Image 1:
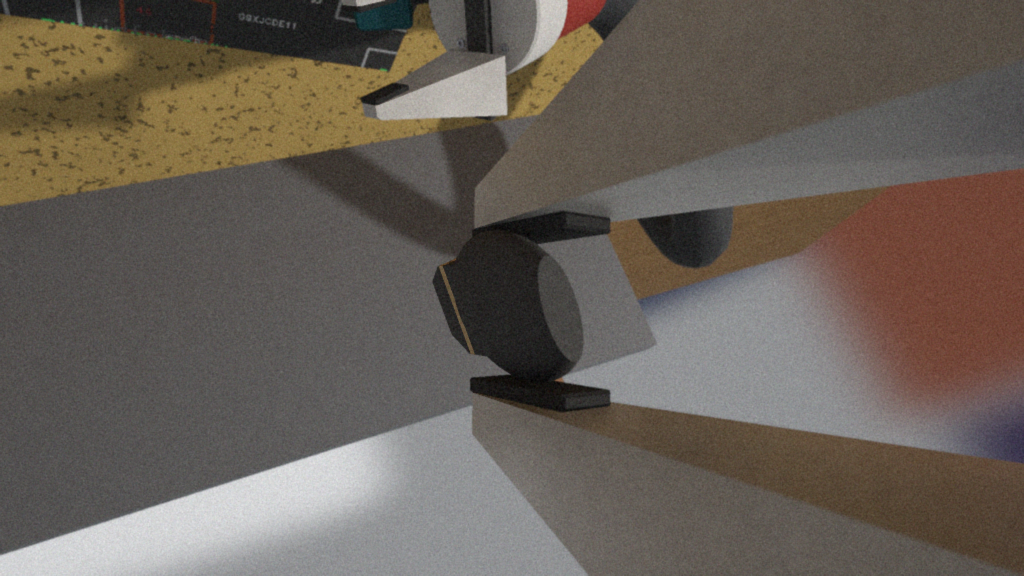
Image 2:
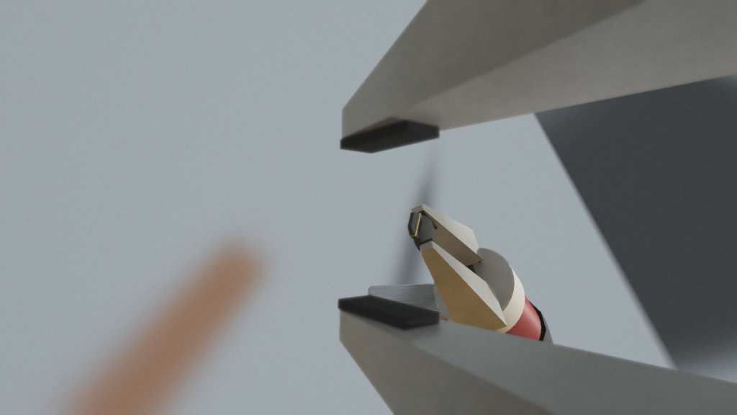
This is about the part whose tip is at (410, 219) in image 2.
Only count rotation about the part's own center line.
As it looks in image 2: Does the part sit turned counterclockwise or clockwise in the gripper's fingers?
Clockwise
